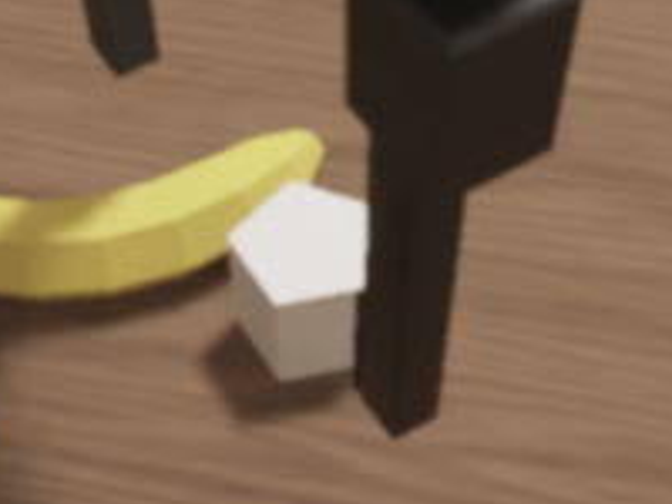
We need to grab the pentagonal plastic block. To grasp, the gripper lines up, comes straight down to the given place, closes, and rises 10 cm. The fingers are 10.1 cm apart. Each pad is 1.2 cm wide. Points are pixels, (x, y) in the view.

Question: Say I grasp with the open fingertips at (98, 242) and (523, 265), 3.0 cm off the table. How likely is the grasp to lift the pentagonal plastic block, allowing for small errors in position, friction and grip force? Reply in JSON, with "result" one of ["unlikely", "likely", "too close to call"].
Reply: {"result": "too close to call"}
